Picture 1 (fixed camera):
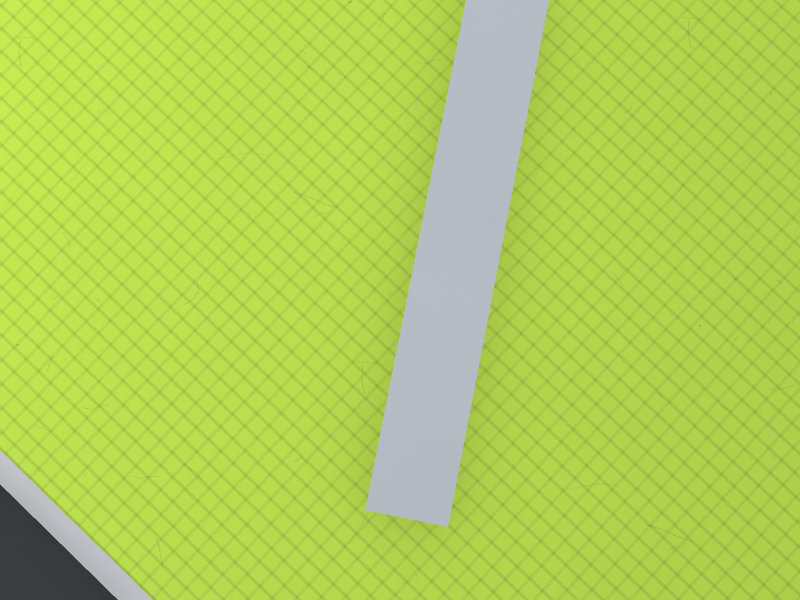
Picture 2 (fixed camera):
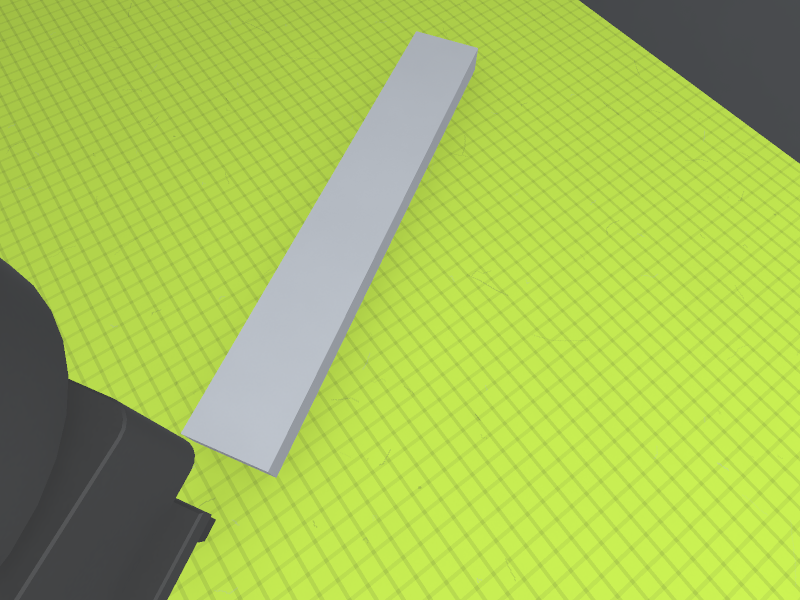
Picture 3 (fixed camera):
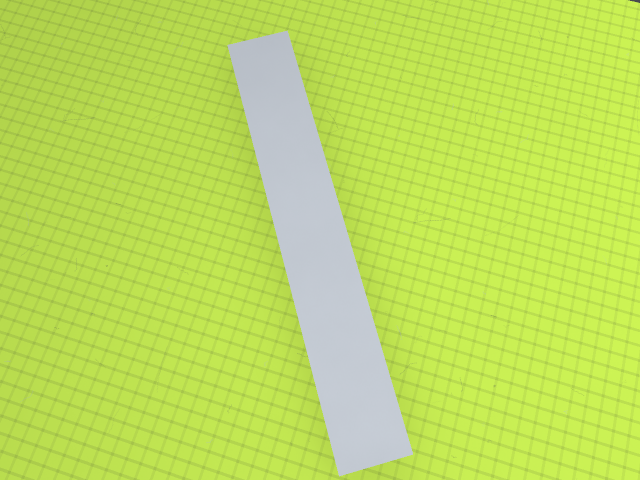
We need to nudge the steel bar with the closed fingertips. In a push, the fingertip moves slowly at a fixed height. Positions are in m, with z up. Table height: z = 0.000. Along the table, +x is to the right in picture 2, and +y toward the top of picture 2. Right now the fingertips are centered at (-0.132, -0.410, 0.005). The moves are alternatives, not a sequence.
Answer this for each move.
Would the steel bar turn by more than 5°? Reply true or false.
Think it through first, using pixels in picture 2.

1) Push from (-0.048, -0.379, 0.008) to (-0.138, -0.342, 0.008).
Center of mass: (359, 212)
Path: (405, 442) to (207, 361)
Looking along the push, its line passes 0.101 m left of the center of mass.
Pushing on the left turns it clockwise.
Answer: true

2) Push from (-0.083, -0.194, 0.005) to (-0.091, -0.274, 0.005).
Center of mass: (359, 212)
Path: (344, 123) to (320, 237)
Looking along the push, its line passes 0.018 m right of the center of mass.
The fingertip meets that side 74° from head-on, so it slides along it, and the force ends up near the center of mass.
Answer: false

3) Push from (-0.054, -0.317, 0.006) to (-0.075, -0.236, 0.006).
Center of mass: (359, 212)
Path: (393, 312) to (354, 179)
Looking along the push, its line passes 0.003 m right of the center of mass.
That leaves almost no lever to turn it.
Answer: false

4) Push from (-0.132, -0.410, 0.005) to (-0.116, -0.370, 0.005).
Center of mass: (359, 212)
Path: (196, 523) to (249, 423)
The line of the push goes through the center of mass.
That leaves almost no lever to turn it.
Answer: false

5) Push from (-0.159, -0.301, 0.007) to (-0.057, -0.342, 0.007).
Center of mass: (359, 212)
Path: (178, 281) to (386, 361)
Looking along the push, its line passes 0.071 m right of the center of mass.
Pushing on the right turns it counterclockwise.
Answer: true
